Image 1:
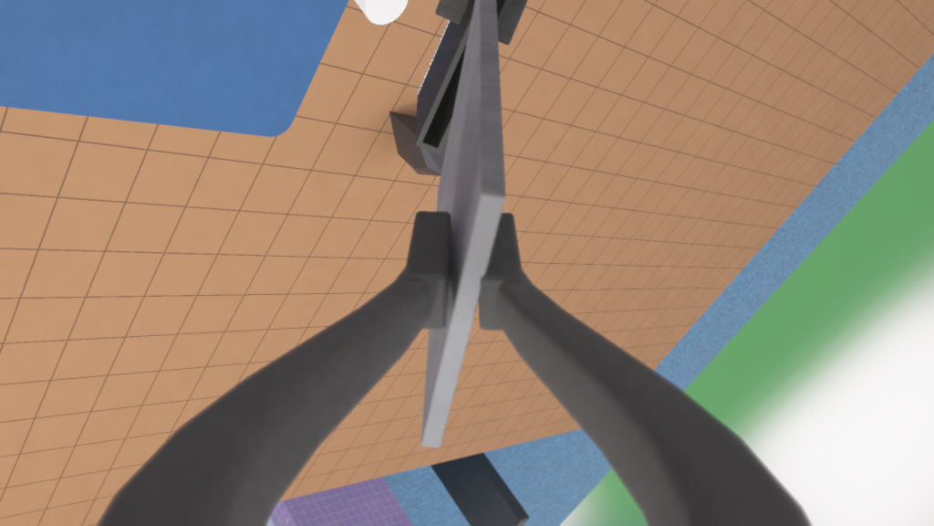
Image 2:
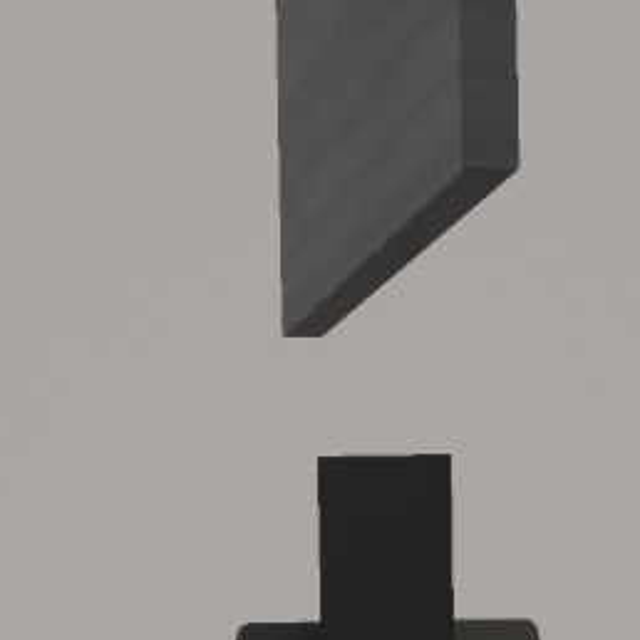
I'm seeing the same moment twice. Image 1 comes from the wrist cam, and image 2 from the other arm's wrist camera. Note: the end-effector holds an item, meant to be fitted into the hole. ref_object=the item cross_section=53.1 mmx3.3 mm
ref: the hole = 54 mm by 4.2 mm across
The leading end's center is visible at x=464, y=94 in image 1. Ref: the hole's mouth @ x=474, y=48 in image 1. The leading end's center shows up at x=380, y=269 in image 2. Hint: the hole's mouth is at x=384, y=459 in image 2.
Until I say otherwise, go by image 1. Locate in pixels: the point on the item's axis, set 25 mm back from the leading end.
x=462, y=152
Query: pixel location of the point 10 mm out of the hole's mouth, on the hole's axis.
x=475, y=62
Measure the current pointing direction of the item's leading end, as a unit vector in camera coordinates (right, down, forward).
[0.01, -0.63, 0.78]
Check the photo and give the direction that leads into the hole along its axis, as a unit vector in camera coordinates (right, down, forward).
[-0.03, -0.55, 0.84]
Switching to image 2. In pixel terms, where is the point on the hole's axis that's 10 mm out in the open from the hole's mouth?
x=381, y=300
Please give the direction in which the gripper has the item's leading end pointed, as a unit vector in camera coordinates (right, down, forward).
[0.02, 1.00, 0.00]
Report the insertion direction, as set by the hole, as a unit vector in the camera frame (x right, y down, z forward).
[0.02, 0.99, 0.11]
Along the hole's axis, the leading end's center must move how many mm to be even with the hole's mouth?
13 mm
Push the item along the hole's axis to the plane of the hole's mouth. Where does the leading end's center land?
x=383, y=459
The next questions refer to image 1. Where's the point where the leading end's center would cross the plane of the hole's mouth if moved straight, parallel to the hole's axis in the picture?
x=462, y=74
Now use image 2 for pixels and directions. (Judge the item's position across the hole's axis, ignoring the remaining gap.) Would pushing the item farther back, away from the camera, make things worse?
Yes
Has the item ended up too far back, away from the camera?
Yes
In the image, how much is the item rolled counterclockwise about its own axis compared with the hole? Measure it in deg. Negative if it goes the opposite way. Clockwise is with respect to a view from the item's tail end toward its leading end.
+13
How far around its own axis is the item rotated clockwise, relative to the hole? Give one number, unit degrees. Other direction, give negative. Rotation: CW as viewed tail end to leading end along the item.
-13
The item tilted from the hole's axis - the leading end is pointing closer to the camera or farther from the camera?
closer
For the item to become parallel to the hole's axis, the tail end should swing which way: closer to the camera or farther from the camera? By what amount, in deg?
6° closer
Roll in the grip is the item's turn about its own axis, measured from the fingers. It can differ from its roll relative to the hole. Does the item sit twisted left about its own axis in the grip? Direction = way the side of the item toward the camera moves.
yes
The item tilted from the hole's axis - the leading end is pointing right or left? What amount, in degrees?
0°
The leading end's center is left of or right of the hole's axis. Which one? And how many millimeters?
0 mm
